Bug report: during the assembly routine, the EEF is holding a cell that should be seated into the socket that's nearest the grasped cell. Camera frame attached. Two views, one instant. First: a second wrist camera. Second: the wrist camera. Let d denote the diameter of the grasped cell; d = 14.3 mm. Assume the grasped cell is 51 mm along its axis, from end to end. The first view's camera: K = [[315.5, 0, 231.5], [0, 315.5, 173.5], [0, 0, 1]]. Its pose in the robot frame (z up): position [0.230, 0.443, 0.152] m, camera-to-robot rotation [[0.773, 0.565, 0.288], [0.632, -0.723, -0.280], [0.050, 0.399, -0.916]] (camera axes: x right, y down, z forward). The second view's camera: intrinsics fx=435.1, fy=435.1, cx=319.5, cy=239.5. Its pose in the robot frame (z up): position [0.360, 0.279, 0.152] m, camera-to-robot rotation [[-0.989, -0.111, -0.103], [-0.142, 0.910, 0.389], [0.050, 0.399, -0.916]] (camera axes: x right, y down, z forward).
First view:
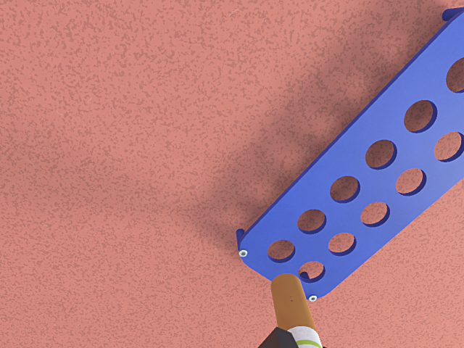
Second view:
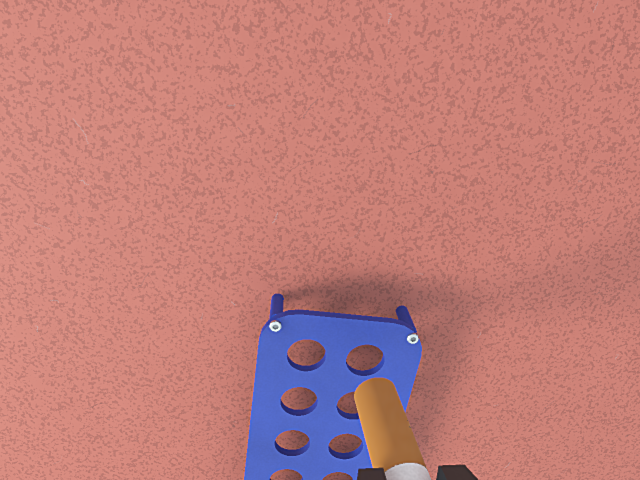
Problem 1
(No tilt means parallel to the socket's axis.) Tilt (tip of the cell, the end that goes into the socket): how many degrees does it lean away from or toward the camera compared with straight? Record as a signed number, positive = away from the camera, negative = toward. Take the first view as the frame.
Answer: 6°
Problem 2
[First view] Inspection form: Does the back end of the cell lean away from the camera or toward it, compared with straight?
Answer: The back end leans 6° toward the camera.
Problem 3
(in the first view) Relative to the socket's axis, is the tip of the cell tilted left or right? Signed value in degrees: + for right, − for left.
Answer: 1
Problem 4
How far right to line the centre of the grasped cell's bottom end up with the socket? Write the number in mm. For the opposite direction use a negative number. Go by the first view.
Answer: 2.7
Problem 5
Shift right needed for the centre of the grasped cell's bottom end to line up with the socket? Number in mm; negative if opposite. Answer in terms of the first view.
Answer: 2.7
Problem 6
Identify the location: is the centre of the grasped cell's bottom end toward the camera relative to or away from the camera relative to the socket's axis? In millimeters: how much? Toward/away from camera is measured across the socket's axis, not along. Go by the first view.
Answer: 2.6 mm away
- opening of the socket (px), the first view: (281, 251)
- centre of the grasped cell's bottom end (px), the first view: (285, 285)
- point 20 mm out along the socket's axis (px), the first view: (289, 278)
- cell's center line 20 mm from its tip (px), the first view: (293, 317)
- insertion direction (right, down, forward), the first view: [-0.05, -0.40, 0.92]
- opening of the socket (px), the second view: (365, 360)
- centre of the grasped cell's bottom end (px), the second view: (374, 392)
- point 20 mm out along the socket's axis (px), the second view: (373, 398)
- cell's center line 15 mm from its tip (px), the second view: (386, 429)
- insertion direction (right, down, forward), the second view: [-0.05, -0.40, 0.92]
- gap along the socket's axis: 21.2 mm
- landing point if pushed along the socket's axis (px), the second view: (365, 352)
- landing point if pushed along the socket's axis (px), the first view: (277, 256)
